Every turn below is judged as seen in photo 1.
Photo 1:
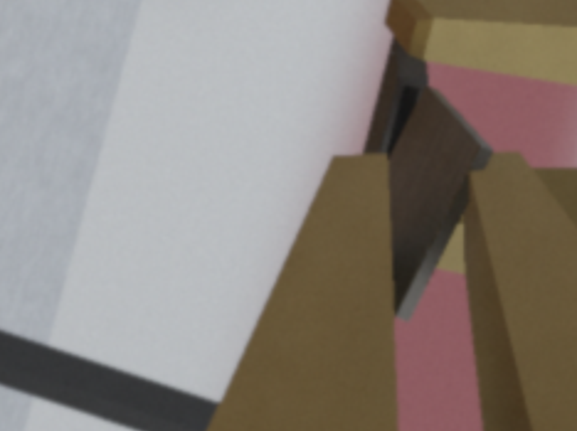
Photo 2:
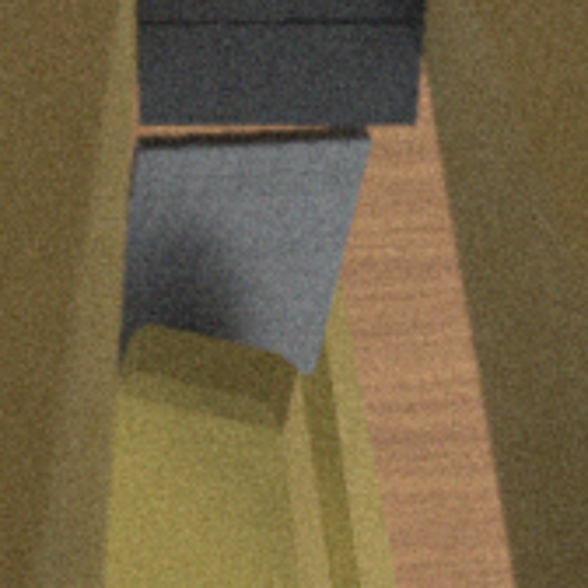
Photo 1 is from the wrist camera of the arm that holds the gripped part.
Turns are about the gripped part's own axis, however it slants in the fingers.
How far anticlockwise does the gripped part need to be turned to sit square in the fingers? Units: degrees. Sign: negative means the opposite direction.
+28
